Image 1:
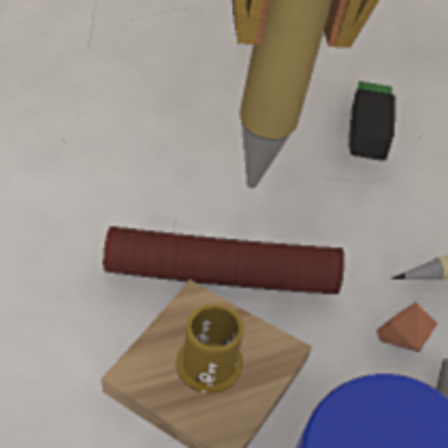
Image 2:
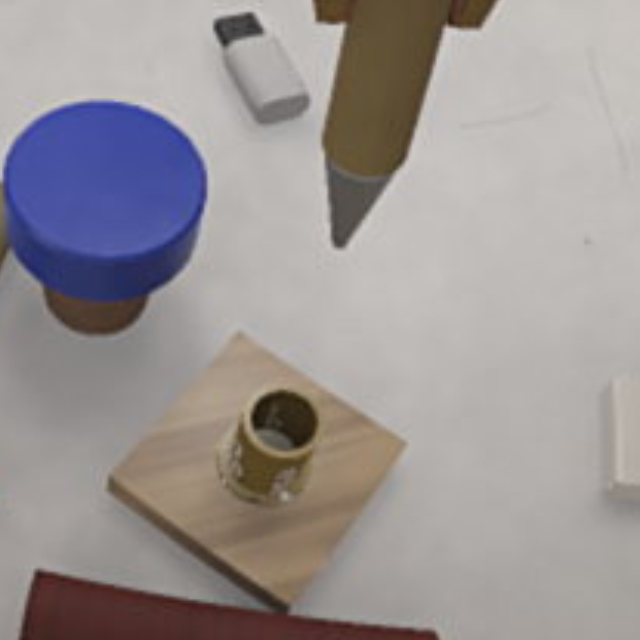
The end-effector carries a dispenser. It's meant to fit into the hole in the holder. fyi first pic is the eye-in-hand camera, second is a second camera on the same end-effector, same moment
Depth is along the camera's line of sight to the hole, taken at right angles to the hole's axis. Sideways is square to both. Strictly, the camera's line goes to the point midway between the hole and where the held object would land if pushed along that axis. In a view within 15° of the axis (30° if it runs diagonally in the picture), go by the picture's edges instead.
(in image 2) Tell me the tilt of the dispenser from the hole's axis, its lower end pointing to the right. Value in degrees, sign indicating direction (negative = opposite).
+5
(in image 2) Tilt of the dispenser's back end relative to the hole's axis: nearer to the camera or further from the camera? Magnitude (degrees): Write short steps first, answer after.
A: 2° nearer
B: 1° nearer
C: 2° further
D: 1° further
Lower end at (339, 243)
30 mm back along its center line: (379, 87)
If it were straight, that would be at (395, 100)
The difference has a component of 7.5 px further from the camera
At about 5.93 px/mm, that's 7.5 / 5.93 = 1.3 mm
Its back end leans asin(1.3 / 30) = 2° that way, so its lower end points nearer to the camera
So: C
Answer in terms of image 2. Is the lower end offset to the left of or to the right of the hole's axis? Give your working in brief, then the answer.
Lower end at (339, 243), hole at (284, 420)
Gap along the axis ≈ 57.6 mm
Pushed straight in, it lands at (266, 413)
Its miss has a component of 18.9 px to the left
Scale that way ≈ 5.38 px/mm
Offset = 18.9 / 5.38 = 3.5 mm
So: left
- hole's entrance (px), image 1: (215, 326)
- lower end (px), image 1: (251, 184)
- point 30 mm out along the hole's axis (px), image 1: (224, 260)
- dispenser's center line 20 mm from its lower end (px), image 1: (269, 116)
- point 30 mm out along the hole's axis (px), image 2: (320, 345)
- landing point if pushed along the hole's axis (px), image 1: (227, 330)
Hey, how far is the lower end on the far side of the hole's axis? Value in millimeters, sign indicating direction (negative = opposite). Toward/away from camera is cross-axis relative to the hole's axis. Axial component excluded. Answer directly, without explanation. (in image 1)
-0.5
